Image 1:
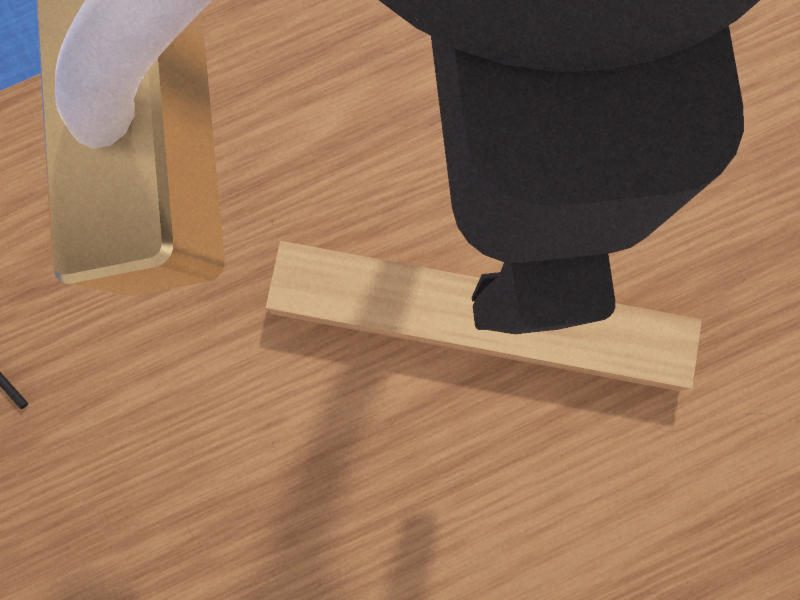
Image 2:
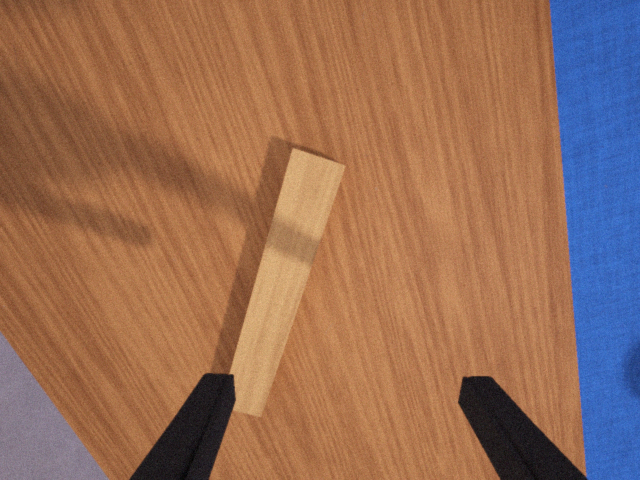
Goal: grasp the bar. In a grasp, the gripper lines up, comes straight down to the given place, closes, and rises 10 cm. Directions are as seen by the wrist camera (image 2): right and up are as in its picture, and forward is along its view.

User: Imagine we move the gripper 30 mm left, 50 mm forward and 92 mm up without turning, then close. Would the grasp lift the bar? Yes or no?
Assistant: Yes

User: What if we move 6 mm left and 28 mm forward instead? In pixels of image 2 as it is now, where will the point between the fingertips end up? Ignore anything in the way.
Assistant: (327, 354)

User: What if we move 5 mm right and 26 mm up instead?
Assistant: (363, 310)

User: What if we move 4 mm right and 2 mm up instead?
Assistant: (358, 381)
